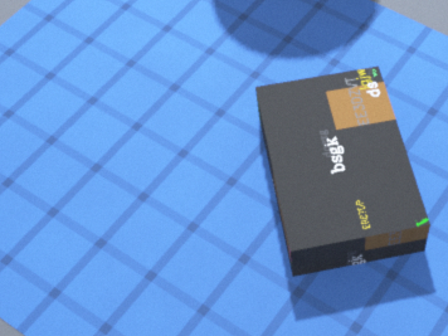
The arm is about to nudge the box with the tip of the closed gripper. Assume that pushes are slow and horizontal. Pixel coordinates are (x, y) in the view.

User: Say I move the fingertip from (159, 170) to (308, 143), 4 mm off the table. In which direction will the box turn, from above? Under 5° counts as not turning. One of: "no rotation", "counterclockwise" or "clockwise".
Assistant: clockwise
